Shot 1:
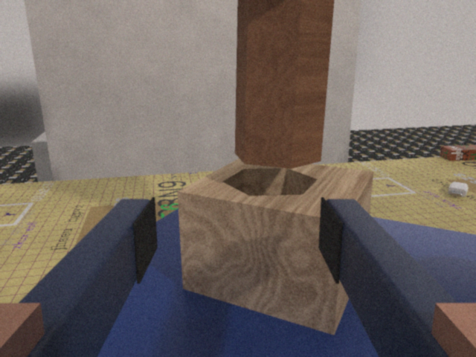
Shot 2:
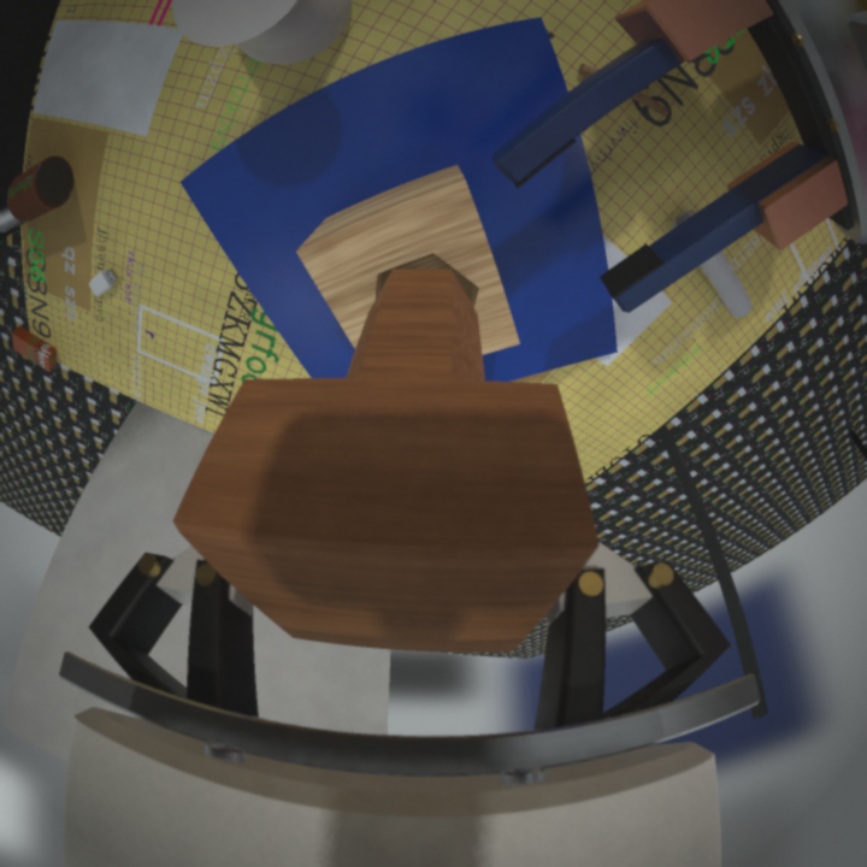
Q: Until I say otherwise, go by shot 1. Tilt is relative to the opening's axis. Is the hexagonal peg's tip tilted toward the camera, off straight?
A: Yes.
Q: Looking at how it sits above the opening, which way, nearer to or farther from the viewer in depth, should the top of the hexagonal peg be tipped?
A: Toward the viewer
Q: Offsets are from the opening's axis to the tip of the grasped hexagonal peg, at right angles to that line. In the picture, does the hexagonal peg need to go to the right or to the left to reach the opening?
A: It needs to go to the left.
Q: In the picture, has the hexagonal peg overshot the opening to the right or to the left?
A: It has overshot to the right.
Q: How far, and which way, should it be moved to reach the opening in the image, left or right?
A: 2.7 mm left
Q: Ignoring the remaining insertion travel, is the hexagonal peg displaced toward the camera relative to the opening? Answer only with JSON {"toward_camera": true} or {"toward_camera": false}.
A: {"toward_camera": true}
